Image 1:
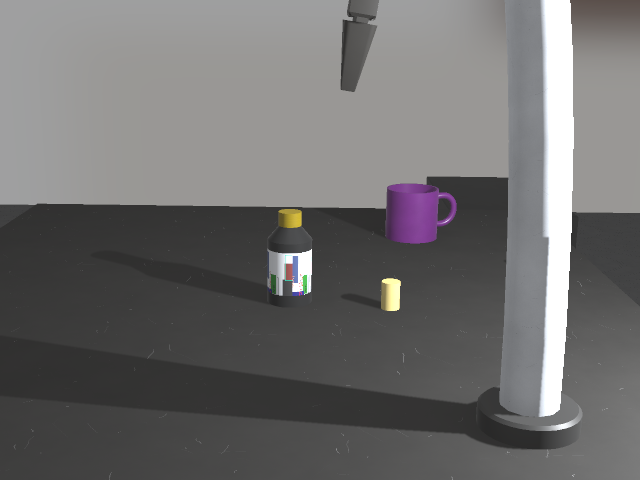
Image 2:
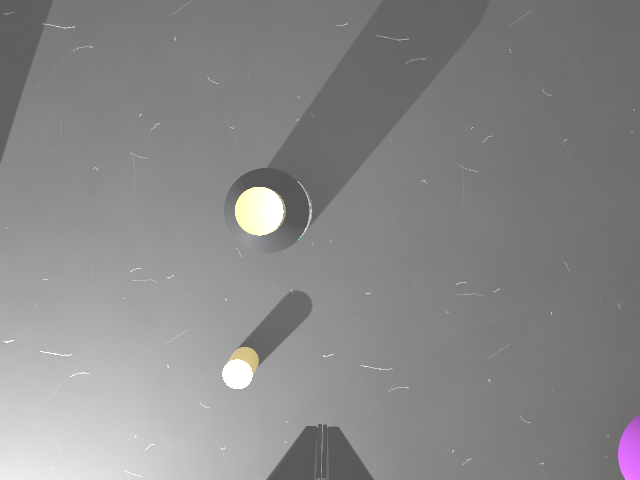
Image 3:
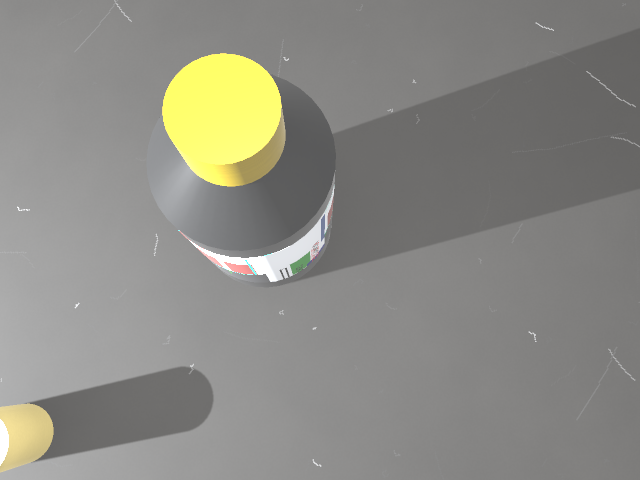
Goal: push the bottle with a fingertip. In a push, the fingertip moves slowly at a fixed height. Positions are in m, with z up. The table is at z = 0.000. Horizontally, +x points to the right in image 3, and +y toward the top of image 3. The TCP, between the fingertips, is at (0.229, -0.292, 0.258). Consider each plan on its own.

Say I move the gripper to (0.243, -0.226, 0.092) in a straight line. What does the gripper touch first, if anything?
The bottle

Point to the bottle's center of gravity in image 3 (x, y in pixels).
(253, 189)

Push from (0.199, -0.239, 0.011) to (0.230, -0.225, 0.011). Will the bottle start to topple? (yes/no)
no

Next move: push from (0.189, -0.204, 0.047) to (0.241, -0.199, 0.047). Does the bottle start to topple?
No.

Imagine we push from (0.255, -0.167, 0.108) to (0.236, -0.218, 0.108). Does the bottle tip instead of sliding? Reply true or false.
true

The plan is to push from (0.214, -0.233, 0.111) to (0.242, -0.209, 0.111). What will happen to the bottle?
It starts to tip over.

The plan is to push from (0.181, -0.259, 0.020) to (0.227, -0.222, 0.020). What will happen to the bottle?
It slides along, and stays upright.

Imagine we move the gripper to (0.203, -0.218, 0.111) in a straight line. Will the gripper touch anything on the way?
No.
